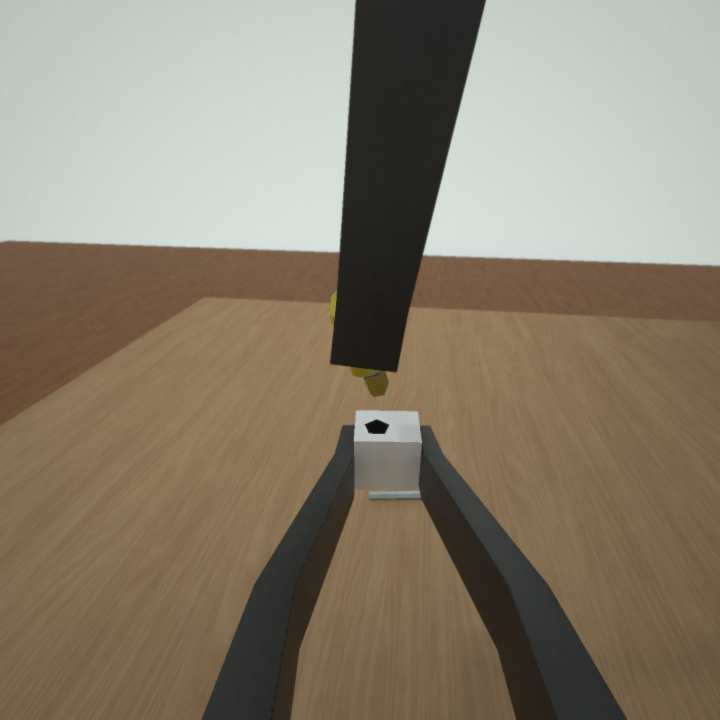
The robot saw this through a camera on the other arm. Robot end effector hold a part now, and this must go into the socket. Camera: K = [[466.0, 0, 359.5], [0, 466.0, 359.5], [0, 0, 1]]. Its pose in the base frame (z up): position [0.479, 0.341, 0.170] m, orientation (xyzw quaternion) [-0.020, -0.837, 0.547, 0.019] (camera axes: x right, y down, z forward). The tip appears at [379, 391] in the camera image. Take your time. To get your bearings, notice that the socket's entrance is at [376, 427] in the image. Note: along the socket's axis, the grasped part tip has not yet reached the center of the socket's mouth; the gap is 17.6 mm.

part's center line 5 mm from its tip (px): [375, 381]
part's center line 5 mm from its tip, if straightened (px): [379, 379]
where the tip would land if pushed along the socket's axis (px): [378, 430]
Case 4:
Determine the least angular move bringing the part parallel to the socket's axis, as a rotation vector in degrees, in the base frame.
[8, -16, 2]
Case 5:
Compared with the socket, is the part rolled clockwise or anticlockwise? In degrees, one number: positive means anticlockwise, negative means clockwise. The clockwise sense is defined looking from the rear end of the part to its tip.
0
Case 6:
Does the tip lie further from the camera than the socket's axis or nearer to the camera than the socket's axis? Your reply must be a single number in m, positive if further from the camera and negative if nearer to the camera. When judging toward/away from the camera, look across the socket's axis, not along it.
-0.002
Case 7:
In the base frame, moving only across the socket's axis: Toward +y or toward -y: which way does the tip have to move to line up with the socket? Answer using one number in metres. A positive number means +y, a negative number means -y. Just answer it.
-0.002
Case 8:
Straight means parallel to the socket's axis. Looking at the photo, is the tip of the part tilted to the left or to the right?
To the right.
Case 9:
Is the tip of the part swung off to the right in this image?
Yes.
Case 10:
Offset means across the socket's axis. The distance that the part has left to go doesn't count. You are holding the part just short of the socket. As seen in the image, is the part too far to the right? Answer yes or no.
Yes
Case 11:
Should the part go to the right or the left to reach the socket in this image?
The left
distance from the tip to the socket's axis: 0.002 m
